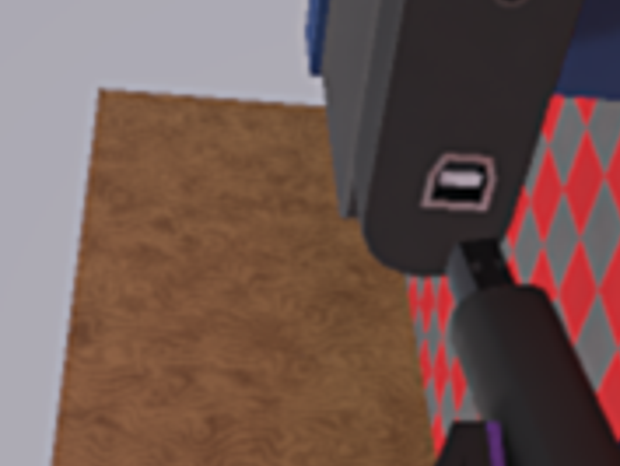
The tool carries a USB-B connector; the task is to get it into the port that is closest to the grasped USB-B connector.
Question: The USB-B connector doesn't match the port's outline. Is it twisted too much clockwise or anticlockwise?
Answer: anticlockwise
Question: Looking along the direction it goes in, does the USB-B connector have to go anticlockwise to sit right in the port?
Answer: No
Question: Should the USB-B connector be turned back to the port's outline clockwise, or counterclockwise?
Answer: clockwise
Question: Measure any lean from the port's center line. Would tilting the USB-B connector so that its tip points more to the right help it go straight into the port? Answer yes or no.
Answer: yes
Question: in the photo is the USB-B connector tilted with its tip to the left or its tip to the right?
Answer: left
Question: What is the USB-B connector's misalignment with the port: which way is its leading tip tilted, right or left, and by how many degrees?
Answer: Left, 6 degrees
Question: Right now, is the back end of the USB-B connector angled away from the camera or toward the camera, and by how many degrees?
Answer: Away from the camera, 3 degrees
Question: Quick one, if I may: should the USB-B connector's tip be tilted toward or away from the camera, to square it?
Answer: Away
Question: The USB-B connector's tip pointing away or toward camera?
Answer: toward
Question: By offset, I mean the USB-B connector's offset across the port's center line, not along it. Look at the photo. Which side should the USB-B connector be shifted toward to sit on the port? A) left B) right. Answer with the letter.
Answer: B
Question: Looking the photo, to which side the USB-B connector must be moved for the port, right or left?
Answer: Right
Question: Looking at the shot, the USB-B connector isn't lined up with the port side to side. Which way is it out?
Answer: Left
